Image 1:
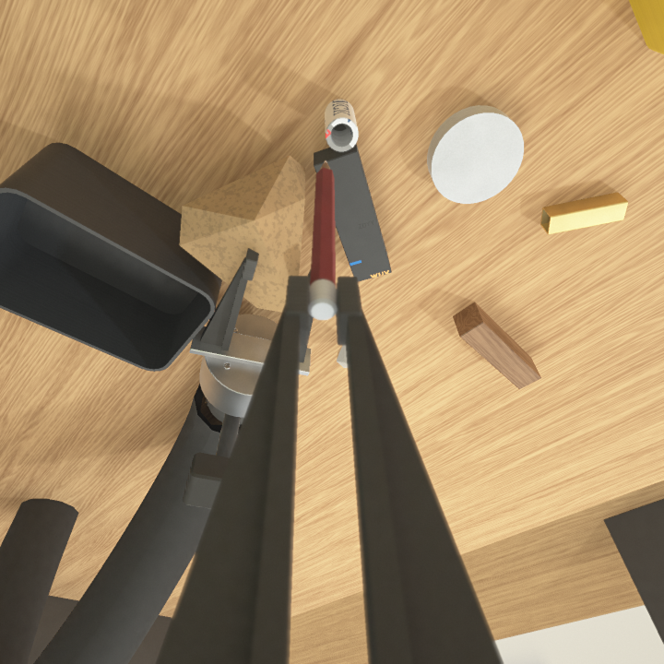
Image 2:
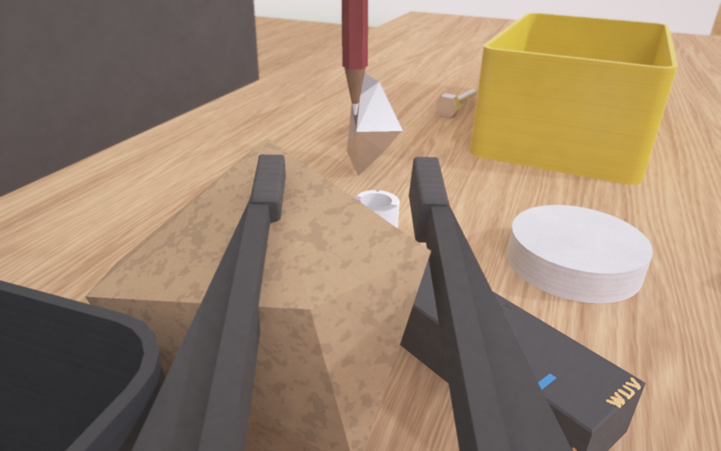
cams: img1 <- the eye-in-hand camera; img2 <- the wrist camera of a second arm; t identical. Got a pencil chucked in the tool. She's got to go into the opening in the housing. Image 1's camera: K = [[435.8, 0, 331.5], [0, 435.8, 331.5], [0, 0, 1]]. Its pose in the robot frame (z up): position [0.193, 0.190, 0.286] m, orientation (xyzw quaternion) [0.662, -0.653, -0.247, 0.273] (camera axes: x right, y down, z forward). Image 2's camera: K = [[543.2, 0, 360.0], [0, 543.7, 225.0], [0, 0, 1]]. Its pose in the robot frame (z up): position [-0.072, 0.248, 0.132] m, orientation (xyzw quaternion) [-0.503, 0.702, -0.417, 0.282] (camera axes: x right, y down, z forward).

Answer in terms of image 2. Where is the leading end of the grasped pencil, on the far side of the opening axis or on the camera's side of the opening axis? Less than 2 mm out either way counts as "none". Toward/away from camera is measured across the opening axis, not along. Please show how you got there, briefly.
Image 2: leading end at (355, 114), opening at (376, 200)
Image 1: leading end at (325, 161), opening at (341, 135)
Let g be the gap along the axis, d the offset away from image 2's camera, and s the offset to the right in image 2
s ≈ -9.0 mm
In image 2 it looks 30.3 mm out along the axis: 0.89 g + 0.45 d + 0.01 s = 30.3
In image 1 it looks 10.6 mm out along the axis: 0.33 g - 0.81 d + 0.48 s = 10.6
Solving: g = 36.0 mm, d = -3.7 mm
=> camera's side
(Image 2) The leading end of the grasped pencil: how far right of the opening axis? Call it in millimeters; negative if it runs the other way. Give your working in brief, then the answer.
Leading end at (355, 114), opening at (376, 200)
Gap along the axis ≈ 36.0 mm
Pushed straight in, it lands at (353, 203)
Its miss has a component of 22.7 px left
Scale that way ≈ 2.53 px/mm
Offset = 22.7 / 2.53 = 9.0 mm
=> -9.0
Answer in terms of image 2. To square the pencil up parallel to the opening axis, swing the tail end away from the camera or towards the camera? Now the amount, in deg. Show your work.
If it were straight, the pencil would be seen about 72° from end-on
It's seen about 71° from end-on
Its tail end leans 72 - 71 = 1° towards the camera, so its leading end points away from the camera
=> 1 degree away
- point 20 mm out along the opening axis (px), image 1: (343, 148)
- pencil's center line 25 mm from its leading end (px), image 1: (325, 183)
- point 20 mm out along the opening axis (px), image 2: (378, 153)
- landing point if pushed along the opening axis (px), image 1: (324, 135)
